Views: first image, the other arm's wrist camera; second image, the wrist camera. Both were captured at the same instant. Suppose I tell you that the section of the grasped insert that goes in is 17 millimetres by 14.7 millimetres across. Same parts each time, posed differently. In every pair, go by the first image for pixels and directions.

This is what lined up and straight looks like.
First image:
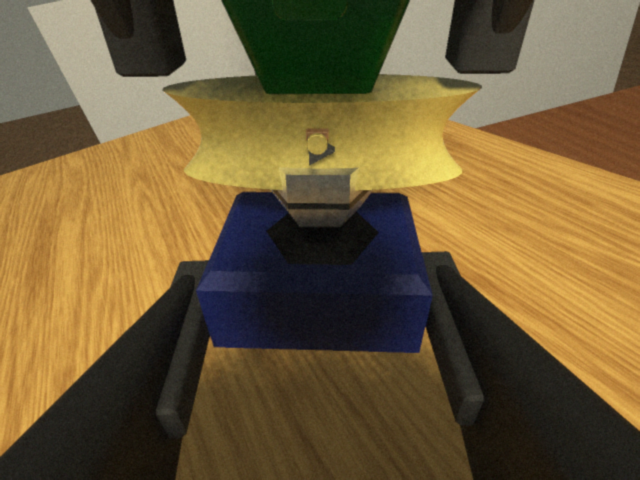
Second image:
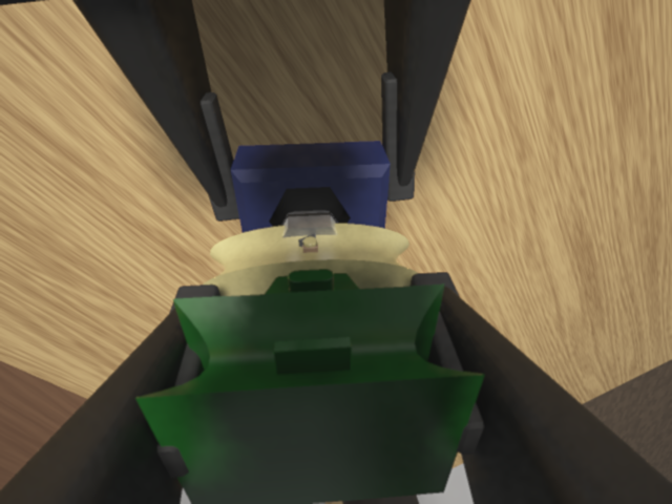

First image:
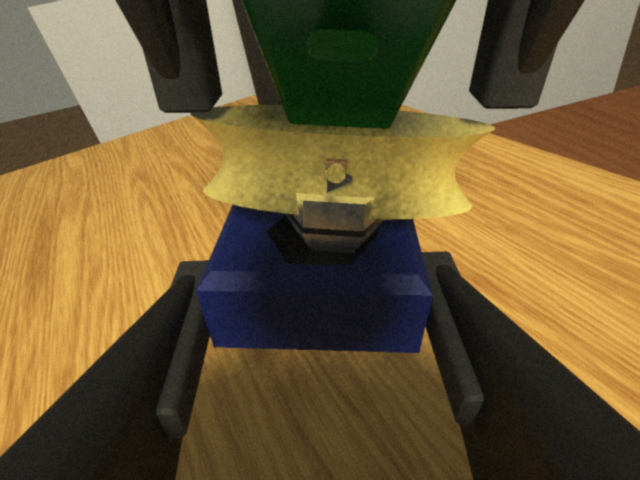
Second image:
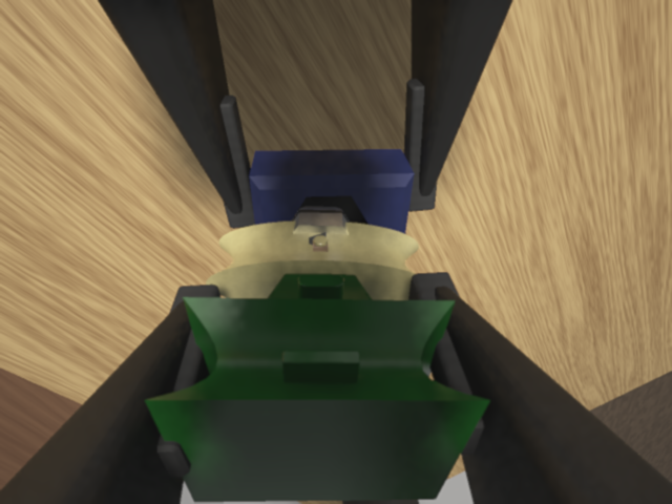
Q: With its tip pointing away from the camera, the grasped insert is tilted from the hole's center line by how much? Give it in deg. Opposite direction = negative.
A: -3
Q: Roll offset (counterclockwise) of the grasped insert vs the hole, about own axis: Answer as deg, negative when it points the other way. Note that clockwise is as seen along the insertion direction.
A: -2
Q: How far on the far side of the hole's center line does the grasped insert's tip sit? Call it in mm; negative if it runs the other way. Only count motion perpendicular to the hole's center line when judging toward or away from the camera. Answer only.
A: -1.2
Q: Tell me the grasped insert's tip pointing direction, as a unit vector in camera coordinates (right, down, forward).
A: [-0.03, 0.82, 0.57]
